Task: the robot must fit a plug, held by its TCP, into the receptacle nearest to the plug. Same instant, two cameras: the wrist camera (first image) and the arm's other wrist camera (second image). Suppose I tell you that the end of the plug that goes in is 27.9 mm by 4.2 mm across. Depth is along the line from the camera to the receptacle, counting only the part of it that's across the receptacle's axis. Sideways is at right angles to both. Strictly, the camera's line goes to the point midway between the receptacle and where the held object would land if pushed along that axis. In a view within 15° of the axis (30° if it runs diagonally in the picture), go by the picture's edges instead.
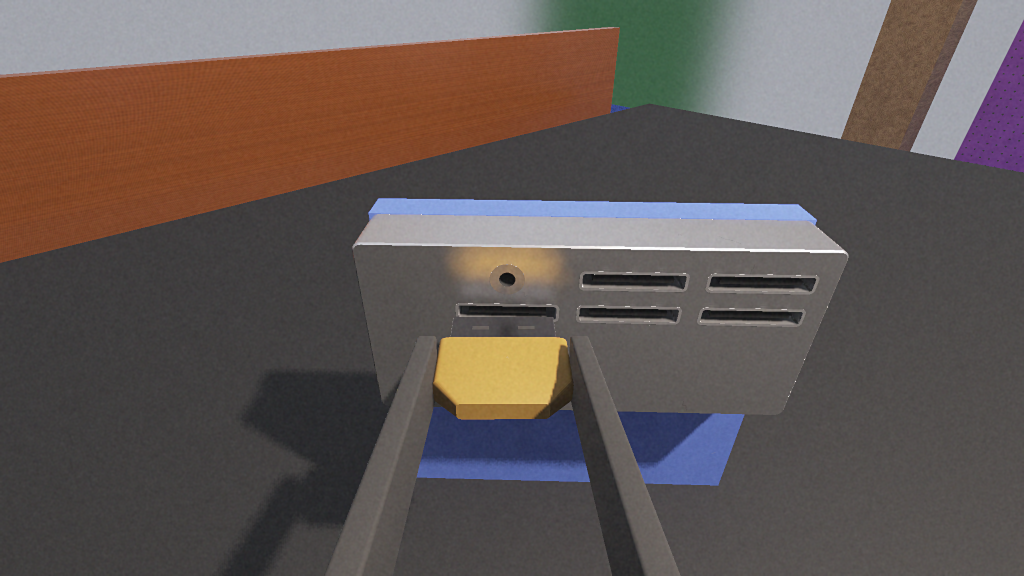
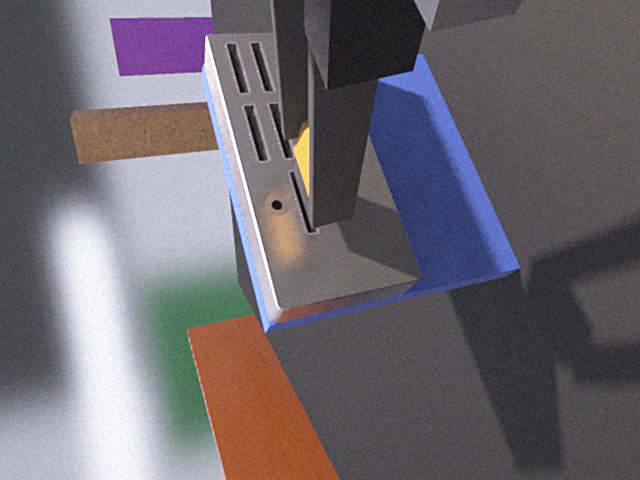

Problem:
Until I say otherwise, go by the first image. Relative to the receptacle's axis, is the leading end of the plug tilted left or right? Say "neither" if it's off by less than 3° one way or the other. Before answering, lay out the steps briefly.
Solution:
Leading end at (503,322)
30 mm back along its center line: (503,402)
If it were straight, that would be at (497,400)
The difference has a component of 5.4 px right
At about 4.38 px/mm, that's 5.4 / 4.38 = 1.2 mm
Its tail end leans asin(1.2 / 30) = 2° that way, so its leading end points left
Final answer: neither
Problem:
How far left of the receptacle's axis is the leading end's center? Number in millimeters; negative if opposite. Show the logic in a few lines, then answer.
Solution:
Leading end at (503,322), receptacle at (507,312)
Gap along the axis ≈ 4.7 mm
Pushed straight in, it lands at (504,312)
Its miss has a component of 3.2 px left
Scale that way ≈ 3.47 px/mm
Offset = 3.2 / 3.47 = 0.9 mm
Final answer: 0.9
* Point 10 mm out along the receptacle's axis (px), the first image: (505,333)
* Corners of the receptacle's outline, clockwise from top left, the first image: (458,305), (556,307), (555,319), (458,317)
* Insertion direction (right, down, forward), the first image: [0.03, -0.53, 0.85]
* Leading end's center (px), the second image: (306,197)
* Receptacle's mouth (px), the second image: (303,201)
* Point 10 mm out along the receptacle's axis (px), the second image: (309,188)
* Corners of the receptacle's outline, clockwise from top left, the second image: (289,172), (299,170), (318,231), (307,233)
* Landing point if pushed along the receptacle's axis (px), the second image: (304,203)
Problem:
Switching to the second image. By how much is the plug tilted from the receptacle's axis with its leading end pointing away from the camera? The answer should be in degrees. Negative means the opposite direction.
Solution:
-3
